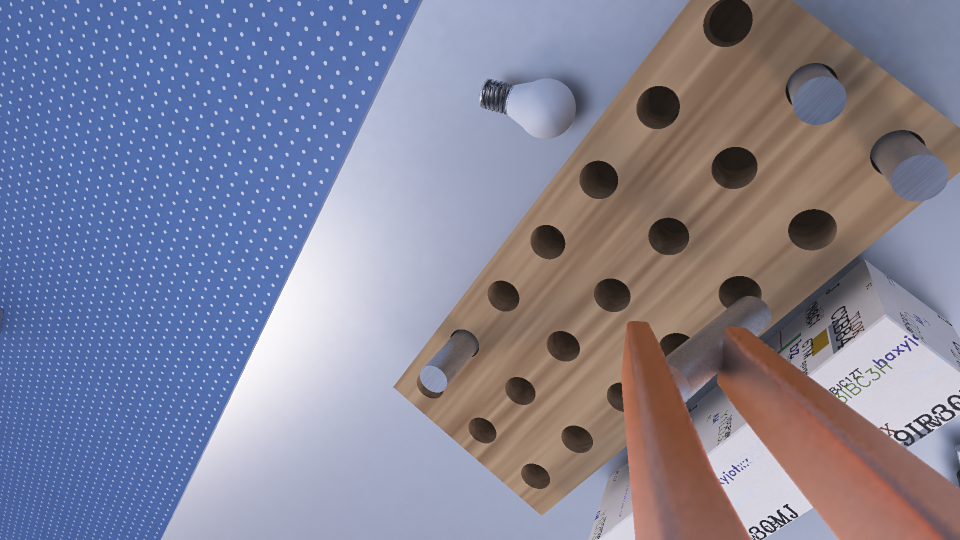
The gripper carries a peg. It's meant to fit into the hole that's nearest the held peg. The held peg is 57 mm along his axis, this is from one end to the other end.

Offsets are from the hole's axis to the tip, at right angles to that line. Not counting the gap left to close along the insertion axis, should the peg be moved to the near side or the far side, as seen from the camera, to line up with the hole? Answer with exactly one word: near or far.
near
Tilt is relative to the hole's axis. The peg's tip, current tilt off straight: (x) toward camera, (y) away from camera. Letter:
y
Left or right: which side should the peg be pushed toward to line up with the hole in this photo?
left
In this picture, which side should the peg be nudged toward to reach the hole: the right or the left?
It should be nudged toward the left.
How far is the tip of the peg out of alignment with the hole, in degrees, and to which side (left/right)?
20 degrees, right
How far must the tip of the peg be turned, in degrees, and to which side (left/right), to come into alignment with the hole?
20 degrees, left
